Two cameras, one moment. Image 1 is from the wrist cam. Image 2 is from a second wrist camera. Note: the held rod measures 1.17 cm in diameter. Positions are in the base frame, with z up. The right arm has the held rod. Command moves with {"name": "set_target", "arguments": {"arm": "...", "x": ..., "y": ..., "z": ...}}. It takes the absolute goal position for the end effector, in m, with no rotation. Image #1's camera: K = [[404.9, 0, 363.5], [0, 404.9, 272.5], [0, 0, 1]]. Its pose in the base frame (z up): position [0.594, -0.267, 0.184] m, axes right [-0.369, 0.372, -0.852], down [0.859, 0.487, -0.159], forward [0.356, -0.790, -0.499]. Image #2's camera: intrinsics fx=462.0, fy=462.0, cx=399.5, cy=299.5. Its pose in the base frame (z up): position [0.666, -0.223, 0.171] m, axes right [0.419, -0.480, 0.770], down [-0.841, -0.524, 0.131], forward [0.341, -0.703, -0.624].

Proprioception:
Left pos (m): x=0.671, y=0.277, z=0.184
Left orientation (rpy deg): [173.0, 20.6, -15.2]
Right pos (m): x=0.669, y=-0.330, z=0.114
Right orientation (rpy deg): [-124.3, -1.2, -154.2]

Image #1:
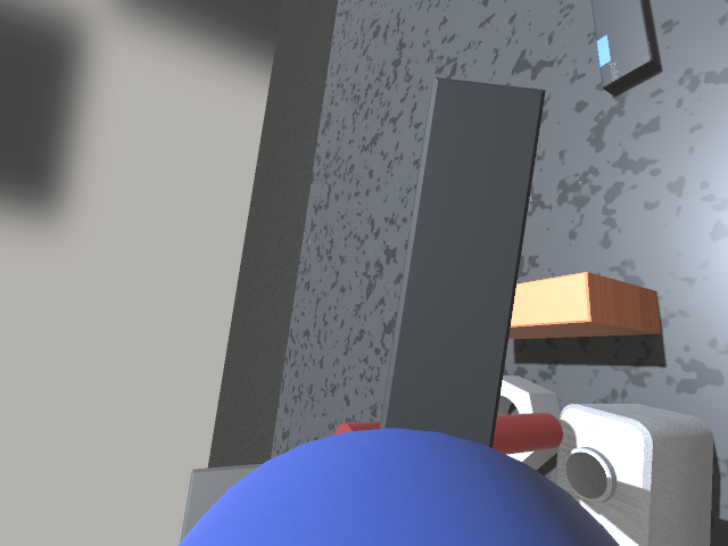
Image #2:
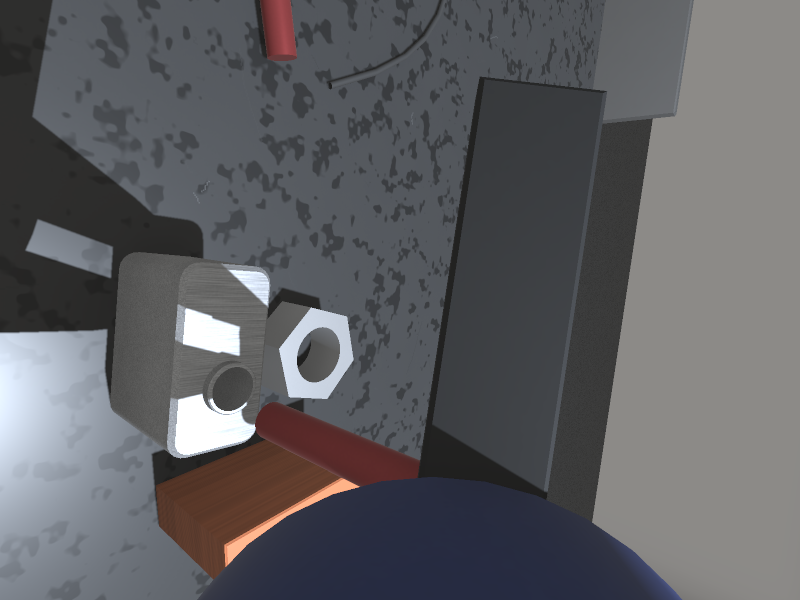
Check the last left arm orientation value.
[173.0, 20.6, -15.2]
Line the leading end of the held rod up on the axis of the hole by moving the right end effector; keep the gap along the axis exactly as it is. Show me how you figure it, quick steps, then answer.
Now at x=0.669, y=-0.330, z=0.114
Move by x=0.003, y=0.015, z=0.000
x: 0.669 + 0.003 = 0.672
y: -0.330 + 0.015 = -0.315
z: 0.114 + 0.000 = 0.114
Final answer: {"name": "set_target", "arguments": {"arm": "right", "x": 0.672, "y": -0.315, "z": 0.114}}
